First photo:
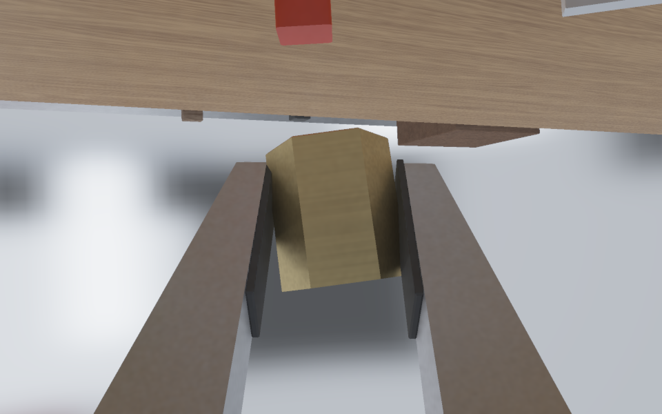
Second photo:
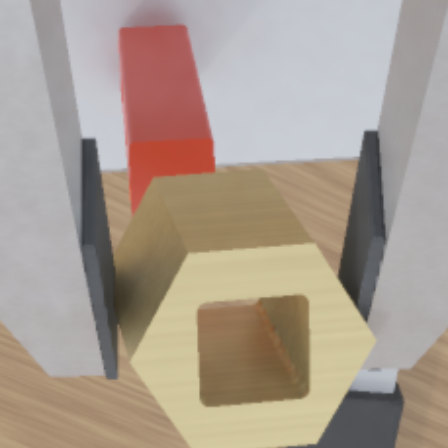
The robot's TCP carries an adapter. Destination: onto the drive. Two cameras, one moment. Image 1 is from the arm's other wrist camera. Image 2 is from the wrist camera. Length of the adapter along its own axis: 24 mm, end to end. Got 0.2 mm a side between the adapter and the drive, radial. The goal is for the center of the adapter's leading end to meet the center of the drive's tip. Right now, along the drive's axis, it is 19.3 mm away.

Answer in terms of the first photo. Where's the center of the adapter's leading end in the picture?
(326, 145)

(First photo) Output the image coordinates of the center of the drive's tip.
(305, 35)

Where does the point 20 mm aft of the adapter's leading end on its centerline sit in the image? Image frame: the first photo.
(341, 257)

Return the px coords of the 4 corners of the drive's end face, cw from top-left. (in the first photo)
(275, 27), (332, 24), (332, 42), (280, 45)

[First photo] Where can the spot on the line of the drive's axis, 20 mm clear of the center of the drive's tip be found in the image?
(311, 148)

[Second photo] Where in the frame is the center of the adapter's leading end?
(210, 262)

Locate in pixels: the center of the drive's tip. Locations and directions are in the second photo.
(172, 180)

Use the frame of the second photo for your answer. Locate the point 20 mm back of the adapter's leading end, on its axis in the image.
(245, 333)

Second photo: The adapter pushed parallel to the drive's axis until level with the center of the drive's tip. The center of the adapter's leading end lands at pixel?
(197, 192)

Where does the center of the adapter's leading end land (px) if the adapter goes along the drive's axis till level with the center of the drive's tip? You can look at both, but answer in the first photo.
(320, 37)

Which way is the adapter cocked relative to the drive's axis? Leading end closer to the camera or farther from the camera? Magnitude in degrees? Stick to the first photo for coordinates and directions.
farther, 5.4 degrees

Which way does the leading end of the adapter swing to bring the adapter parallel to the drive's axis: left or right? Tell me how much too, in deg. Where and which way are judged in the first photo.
right, 4.5 degrees

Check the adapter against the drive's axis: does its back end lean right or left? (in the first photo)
right

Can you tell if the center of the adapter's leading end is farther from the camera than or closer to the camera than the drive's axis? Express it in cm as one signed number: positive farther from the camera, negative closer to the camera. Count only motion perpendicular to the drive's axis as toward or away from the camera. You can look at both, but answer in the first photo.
0.15

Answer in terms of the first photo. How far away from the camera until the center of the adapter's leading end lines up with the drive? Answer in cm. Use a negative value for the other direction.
-0.15

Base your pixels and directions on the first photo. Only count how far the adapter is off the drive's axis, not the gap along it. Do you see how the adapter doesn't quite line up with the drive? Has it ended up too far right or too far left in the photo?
It's ended up too far right.

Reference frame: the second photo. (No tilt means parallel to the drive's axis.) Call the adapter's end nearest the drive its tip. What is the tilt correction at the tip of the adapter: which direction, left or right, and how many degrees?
Right, 5.3°

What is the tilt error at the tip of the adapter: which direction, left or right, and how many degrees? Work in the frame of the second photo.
Left, 5.3°

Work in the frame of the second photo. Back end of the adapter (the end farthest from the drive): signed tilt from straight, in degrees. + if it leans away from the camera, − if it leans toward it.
-4.7°
